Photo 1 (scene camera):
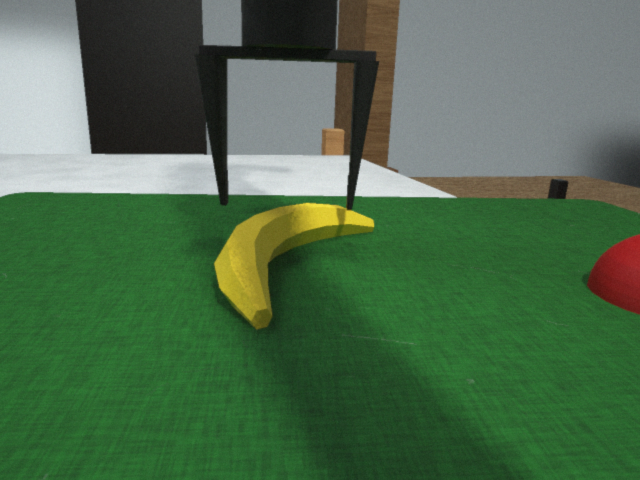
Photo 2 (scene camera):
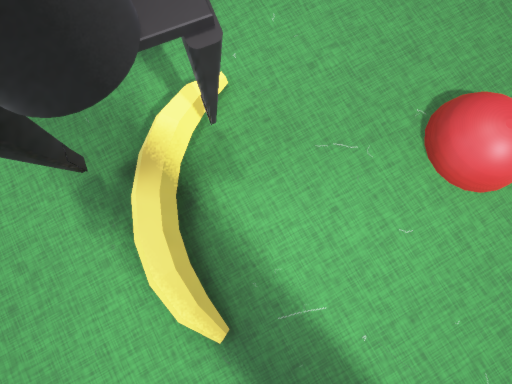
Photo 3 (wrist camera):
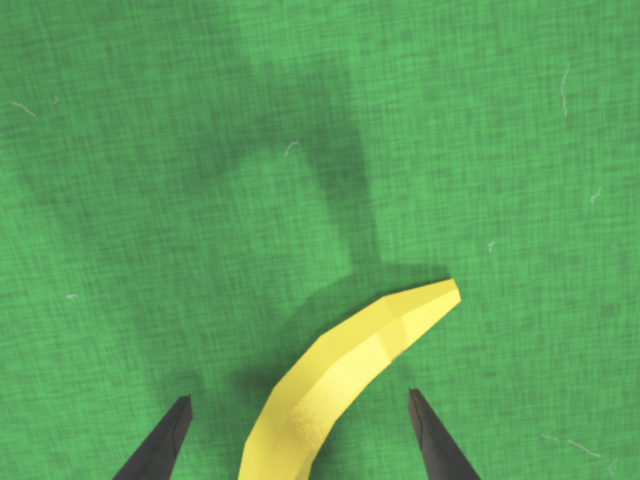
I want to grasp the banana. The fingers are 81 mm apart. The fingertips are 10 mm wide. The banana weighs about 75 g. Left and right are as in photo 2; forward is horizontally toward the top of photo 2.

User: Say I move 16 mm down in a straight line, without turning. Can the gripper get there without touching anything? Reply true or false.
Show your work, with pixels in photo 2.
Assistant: Path of the gripper's tip: (148, 141) to (155, 149)
Height above the table: 24 mm to 9 mm
Nothing is in the way.
Answer: true
